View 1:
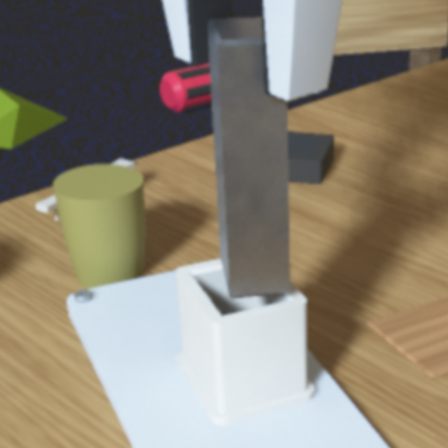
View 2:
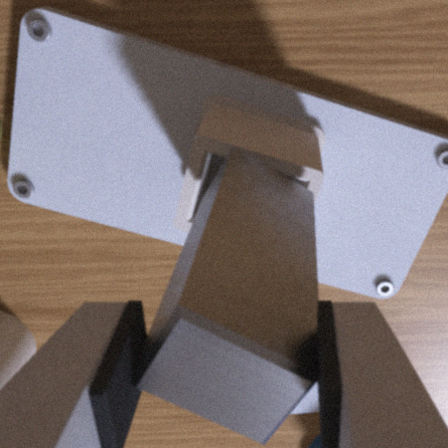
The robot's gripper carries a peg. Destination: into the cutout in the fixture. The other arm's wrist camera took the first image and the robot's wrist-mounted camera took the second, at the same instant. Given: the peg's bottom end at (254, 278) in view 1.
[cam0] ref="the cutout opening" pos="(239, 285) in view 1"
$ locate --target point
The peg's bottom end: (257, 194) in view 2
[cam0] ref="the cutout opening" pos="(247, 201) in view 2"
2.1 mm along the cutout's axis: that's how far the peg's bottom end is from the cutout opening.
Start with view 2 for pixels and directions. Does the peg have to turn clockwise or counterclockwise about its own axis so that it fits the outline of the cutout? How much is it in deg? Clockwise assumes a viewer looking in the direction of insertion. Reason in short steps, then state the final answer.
Across its tip, its midline runs from (221, 173) to (292, 213)
Matched to the cutout, that would run from (218, 182) to (296, 205)
So it's rolled about 14° clockwise
Final answer: counterclockwise, 14°

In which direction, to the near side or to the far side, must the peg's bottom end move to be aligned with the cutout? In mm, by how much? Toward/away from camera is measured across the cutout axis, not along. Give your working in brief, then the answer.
View 2: tip at (257, 194), cutout at (247, 201)
View 1: tip at (254, 278), cutout at (239, 285)
Let g be the gap along the axis, d the offset away from view 2's camera, and s the offset to the right in view 2
s ≈ 2.4 mm
In view 2 it looks -2.2 mm out along the axis: 0.42 g + 0.91 d - 0.02 s = -2.2
In view 1 it looks 1.6 mm out along the axis: 0.87 g - 0.23 d - 0.44 s = 1.6
Solving: g = 2.2 mm, d = -3.4 mm
Final answer: far side, 3.4 mm

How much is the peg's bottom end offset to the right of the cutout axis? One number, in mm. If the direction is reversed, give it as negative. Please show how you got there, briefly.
Tip at (257, 194), cutout at (247, 201)
Gap along the axis ≈ 2.1 mm
Pushed straight in, it lands at (258, 190)
Its miss has a component of 9.5 px right
Scale that way ≈ 3.93 px/mm
Offset = 9.5 / 3.93 = 2.4 mm
Final answer: +2.4

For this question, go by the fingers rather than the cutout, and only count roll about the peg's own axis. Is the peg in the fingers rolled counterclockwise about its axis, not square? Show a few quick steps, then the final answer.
Across its tip, its midline runs from (221, 173) to (292, 213)
Square in the fingers, that would run from (217, 193) to (298, 194)
So it's rolled about 31° clockwise
Final answer: no

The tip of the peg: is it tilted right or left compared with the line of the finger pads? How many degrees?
right, 1°

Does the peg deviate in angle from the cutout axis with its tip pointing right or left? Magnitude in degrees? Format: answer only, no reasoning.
right, 1°

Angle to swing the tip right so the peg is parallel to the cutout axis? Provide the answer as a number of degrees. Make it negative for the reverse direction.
-1

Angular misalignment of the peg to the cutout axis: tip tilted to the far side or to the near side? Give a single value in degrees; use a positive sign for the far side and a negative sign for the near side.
+1
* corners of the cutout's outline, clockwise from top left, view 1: (192, 271), (254, 258), (288, 298), (223, 313)
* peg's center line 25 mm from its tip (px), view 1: (251, 195)
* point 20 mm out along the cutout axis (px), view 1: (236, 220)
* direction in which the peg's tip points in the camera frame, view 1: [-0.03, 0.87, 0.49]
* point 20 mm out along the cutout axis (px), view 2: (241, 238)
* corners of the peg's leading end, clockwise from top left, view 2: (235, 150), (307, 192), (278, 234), (208, 196)
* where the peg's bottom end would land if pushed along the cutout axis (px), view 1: (254, 285)
